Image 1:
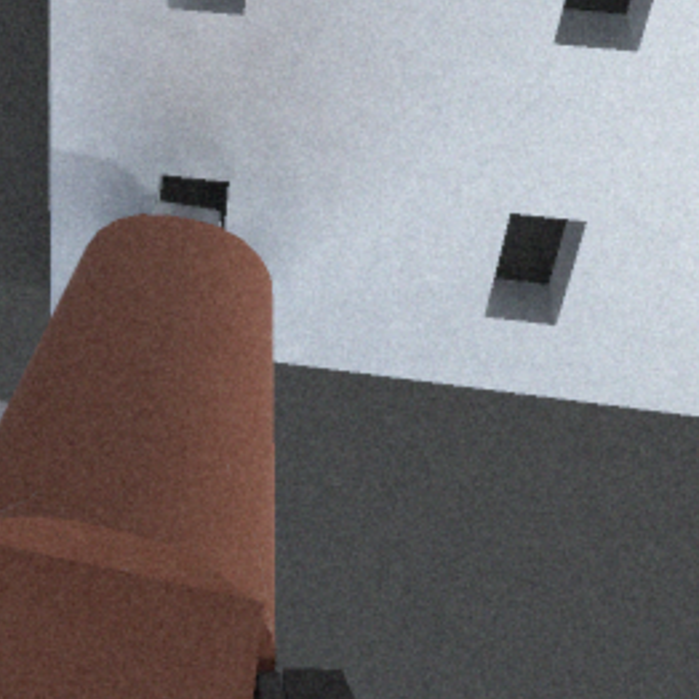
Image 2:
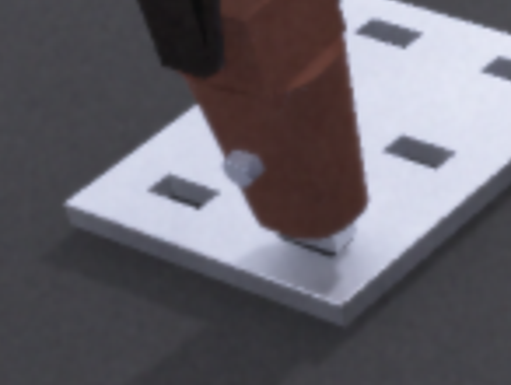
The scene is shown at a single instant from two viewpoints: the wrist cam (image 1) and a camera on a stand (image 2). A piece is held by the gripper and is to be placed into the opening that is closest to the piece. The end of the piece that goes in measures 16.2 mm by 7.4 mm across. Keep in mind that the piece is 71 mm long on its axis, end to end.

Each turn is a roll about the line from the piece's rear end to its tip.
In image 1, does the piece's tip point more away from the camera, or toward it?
Away
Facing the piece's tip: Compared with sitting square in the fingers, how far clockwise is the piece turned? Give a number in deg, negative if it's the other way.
-0.7
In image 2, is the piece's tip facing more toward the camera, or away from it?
Away
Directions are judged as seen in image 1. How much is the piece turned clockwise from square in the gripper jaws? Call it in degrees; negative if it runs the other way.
0.7
